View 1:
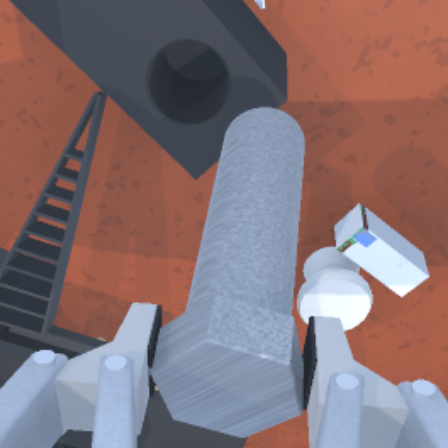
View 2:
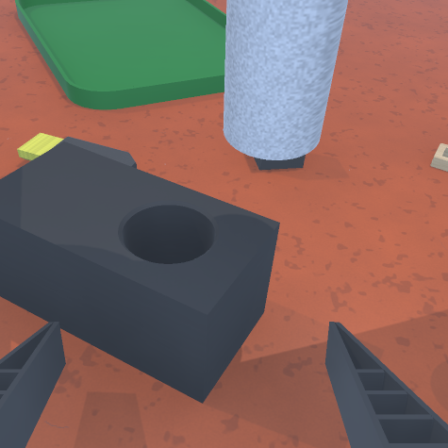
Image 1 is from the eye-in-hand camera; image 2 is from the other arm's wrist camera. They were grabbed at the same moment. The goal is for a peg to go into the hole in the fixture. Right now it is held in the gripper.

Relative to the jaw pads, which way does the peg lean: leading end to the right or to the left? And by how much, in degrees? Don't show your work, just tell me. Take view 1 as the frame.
3 degrees right
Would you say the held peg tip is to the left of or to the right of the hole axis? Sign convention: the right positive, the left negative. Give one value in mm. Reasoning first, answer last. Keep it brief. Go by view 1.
Leading end at (263, 146), hole at (188, 86)
Gap along the axis ≈ 33.7 mm
Pushed straight in, it lands at (265, 102)
Its miss has a component of 78.4 px to the right
Scale that way ≈ 2.75 px/mm
Offset = 78.4 / 2.75 = 28.5 mm
=> 28.5
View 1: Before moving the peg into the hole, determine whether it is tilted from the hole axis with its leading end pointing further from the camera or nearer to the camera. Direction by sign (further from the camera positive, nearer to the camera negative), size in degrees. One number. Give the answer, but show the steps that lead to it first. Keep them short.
If it were straight, the peg would be seen about 27° from end-on
It's seen about 31° from end-on
Its back end leans 31 - 27 = 4° further from the camera, so its leading end points nearer to the camera
=> -4
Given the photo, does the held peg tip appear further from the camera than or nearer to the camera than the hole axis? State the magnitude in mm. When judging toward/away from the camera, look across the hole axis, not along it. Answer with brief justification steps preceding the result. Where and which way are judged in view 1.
View 1: leading end at (263, 146), hole at (188, 86)
View 2: leading end at (271, 130), hole at (169, 229)
Let g be the gap along the axis, d the offset away from view 1's camera, and s the offset to the right in view 1
s ≈ 28.5 mm
In view 1 it looks 11.0 mm out along the axis: 0.39 g + 0.91 d - 0.14 s = 11.0
In view 2 it looks 26.5 mm out along the axis: 0.78 g - 0.63 d + 0.05 s = 26.5
Solving: g = 33.8 mm, d = 2.0 mm
=> 2.0 mm further
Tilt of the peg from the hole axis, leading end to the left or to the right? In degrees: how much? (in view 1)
3 degrees right
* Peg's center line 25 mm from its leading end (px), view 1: (257, 191)
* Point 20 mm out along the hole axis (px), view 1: (182, 110)
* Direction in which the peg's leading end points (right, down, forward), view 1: [0.16, -0.78, 0.61]
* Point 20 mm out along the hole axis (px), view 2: (167, 175)
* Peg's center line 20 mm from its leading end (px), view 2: (280, 58)
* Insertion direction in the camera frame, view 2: [-0.06, 0.70, 0.71]
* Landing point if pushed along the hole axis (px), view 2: (258, 227)
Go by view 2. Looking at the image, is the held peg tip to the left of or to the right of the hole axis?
Right
